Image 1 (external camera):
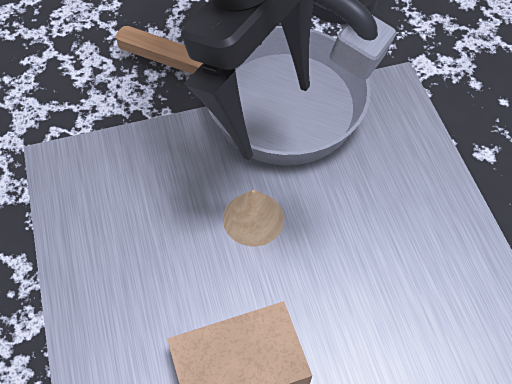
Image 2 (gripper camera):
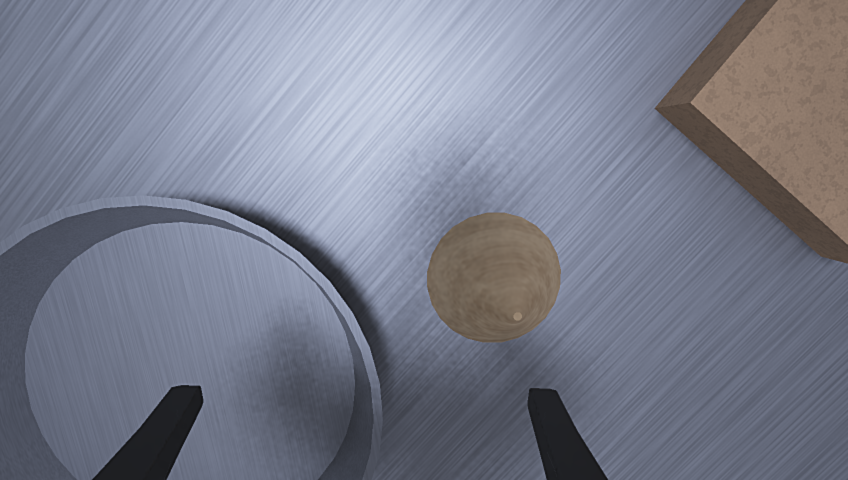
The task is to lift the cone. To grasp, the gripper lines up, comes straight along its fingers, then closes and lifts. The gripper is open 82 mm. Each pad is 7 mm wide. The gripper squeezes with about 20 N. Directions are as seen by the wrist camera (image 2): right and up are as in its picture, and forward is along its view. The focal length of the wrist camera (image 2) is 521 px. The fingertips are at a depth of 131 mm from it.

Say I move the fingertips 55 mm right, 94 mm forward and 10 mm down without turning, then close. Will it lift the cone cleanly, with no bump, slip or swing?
No.

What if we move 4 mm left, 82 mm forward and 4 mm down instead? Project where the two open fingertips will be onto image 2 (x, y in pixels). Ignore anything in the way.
(277, 344) and (478, 346)

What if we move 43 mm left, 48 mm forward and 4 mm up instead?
(137, 339) and (377, 342)

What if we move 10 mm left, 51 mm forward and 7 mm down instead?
(236, 370) and (472, 373)

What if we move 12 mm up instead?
(202, 347) and (528, 351)
